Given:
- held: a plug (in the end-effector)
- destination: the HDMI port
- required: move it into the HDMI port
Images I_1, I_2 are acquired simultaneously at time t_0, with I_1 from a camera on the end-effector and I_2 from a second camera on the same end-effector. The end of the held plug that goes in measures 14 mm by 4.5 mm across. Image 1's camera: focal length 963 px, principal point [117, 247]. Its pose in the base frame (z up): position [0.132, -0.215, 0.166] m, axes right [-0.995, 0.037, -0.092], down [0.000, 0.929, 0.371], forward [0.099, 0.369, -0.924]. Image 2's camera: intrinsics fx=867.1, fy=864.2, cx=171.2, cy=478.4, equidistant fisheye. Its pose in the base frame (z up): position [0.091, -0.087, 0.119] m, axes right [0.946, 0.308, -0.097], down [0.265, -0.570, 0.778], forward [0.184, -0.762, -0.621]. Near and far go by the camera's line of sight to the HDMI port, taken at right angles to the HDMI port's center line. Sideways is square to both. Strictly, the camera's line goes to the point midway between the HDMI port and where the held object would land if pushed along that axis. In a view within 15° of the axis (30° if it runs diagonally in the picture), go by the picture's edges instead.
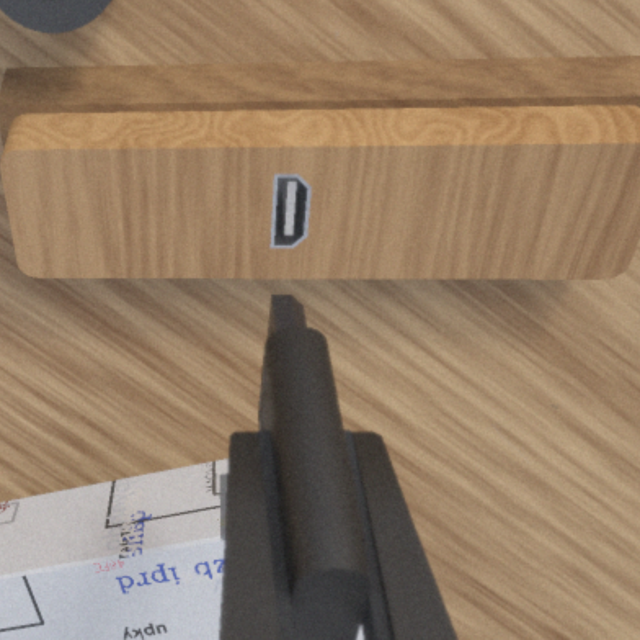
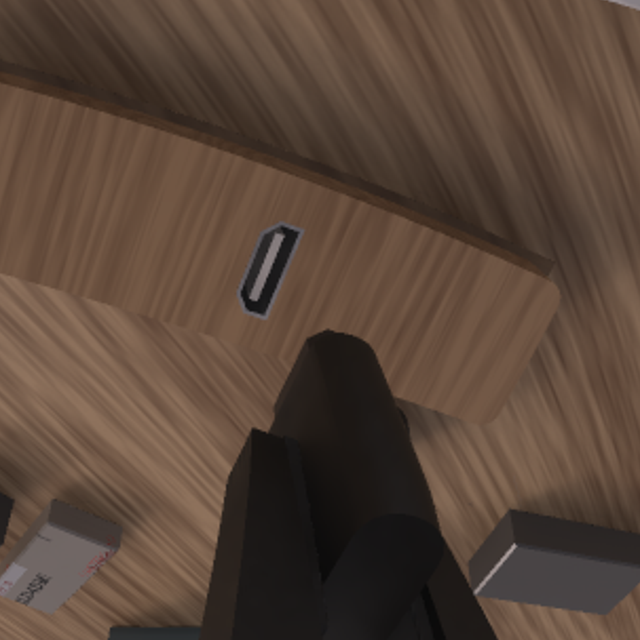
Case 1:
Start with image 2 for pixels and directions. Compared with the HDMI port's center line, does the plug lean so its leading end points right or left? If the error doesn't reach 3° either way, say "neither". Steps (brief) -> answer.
Leading end at [306, 378]
30 mm back along its center line: [338, 521]
If it were straight, that would be at [352, 525]
The difference has a component of 12.8 px left
At about 10.9 px/mm, that's 12.8 / 10.9 = 1.2 mm
Its rear end leans asin(1.2 / 30) = 2° that way, so its leading end points right
Final answer: neither
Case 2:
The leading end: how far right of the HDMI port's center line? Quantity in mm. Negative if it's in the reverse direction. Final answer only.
0.4
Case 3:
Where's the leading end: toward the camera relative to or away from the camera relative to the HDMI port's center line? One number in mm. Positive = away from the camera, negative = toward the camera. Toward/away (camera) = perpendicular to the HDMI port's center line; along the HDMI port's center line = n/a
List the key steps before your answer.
Image 2: leading end at [306, 378], HDMI port at [266, 269]
Image 1: leading end at [283, 329], HDMI port at [290, 212]
Let g be the gap along the axis, d the offset away from image 2's camera, and s the offset to the right in image 2
s ≈ 0.4 mm
In image 2 it looks 14.0 mm out along the axis: 0.35 g + 0.94 d = 14.0
In image 1 it looks 16.1 mm out along the axis: 0.63 g - 0.66 d + 0.41 s = 16.1
Solving: g = 29.4 mm, d = 3.9 mm
Final answer: 3.9
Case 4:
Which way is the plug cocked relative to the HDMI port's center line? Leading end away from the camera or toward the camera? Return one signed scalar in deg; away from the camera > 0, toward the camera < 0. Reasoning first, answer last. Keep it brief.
If it were straight, the plug would be seen about 28° from end-on
It's seen about 26° from end-on
Its rear end leans 28 - 26 = 2° toward the camera, so its leading end points away from the camera
Final answer: 2
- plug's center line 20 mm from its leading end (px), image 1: [300, 446]
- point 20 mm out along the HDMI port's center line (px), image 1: [298, 297]
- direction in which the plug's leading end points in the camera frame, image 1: [0.03, -0.65, 0.76]
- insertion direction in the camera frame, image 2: [-0.01, -0.55, 0.84]
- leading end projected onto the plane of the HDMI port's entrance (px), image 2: [277, 292]
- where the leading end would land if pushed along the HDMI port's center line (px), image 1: [273, 198]
